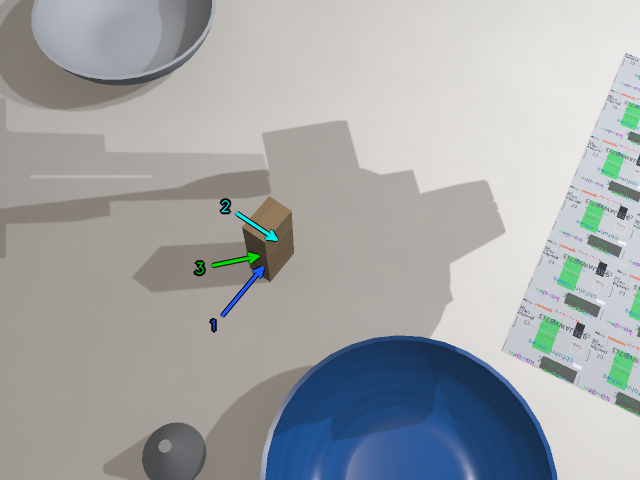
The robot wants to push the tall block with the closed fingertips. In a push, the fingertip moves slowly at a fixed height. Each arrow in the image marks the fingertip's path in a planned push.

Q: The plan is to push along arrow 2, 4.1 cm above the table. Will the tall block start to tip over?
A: Yes.

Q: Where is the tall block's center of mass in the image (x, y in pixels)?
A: [269, 241]
